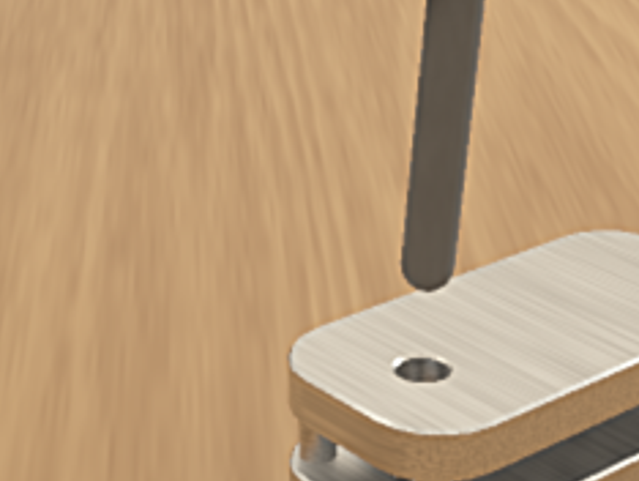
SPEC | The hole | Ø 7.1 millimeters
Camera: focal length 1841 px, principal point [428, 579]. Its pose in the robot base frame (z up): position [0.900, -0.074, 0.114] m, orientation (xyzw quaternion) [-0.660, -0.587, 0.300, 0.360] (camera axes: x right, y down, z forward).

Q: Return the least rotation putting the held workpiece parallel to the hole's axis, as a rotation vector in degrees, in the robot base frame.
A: [5, 4, 0]

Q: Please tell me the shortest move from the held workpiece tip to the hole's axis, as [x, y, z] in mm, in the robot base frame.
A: [-0.2, -0.1, 0.0]

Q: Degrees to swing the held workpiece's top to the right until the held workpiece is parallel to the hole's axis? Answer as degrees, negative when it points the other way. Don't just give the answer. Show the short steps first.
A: Tip at [425, 289]
30 mm back along its center line: [451, 40]
If it were straight, that would be at [432, 44]
The difference has a component of 19.3 px to the right
At about 8.87 px/mm, that's 19.3 / 8.87 = 2.2 mm
Its top leans asin(2.2 / 30) = 4° that way, so its tip points to the left
So: -4

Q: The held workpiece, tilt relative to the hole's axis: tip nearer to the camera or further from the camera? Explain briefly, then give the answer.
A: Tip at [425, 289]
30 mm back along its center line: [451, 40]
If it were straight, that would be at [432, 44]
The difference has a component of 6.5 px further from the camera
At about 2.83 px/mm, that's 6.5 / 2.83 = 2.3 mm
Its top leans asin(2.3 / 30) = 4° that way, so its tip points nearer to the camera
So: nearer

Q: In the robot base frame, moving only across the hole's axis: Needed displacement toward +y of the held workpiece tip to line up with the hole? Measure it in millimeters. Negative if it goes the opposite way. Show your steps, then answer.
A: Move to the right ≈ -0.1 mm, along [0.14, 0.99, 0.00]
Move further from the camera ≈ 0.2 mm, along [-0.99, 0.14, 0.00]
y: -0.1 × 0.99 + 0.2 × 0.14 = -0.1 mm
So: -0.1
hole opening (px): [422, 368]
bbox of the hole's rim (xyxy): [394, 355, 450, 382]
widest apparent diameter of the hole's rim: 56 px
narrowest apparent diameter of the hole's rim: 26 px
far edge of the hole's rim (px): [422, 355]
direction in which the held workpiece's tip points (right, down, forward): [-0.10, 0.86, 0.49]

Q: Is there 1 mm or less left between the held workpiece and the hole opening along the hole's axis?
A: no
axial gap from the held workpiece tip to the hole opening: 10.8 mm
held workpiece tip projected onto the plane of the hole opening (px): [423, 369]
